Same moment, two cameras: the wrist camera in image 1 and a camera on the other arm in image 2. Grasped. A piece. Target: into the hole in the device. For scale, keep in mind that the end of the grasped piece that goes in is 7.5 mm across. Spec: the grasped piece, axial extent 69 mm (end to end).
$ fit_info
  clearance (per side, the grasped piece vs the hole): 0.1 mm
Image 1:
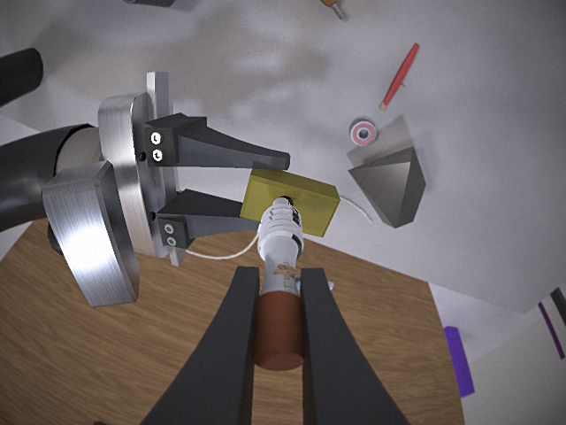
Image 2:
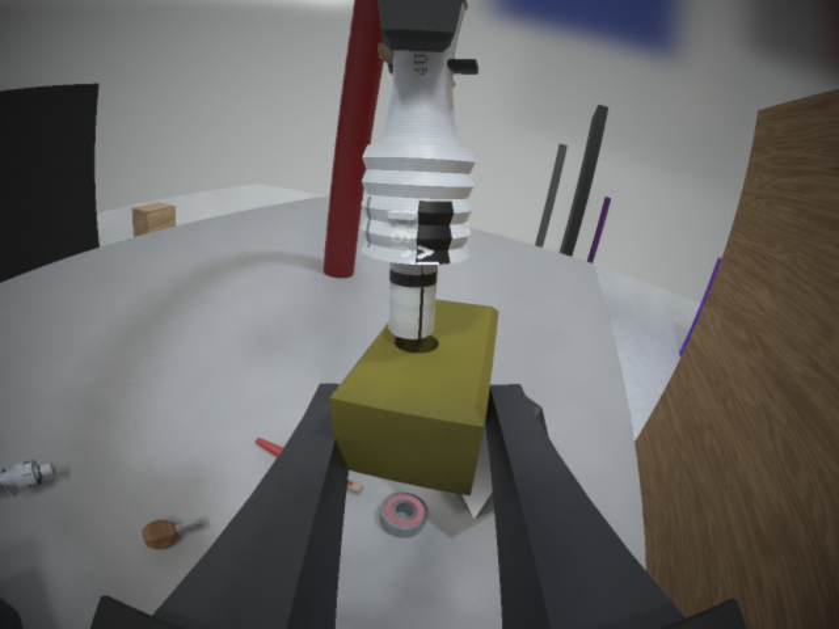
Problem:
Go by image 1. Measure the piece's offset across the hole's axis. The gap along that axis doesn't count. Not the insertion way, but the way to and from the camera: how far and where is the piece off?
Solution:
1.1 mm too close to the camera
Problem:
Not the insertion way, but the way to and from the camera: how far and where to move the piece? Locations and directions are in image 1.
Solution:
1.1 mm farther from the camera
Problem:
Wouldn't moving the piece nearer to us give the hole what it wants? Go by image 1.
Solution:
No
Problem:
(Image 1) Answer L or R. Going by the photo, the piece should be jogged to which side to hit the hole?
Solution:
R
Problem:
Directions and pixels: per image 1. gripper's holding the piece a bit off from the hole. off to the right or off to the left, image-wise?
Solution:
to the left
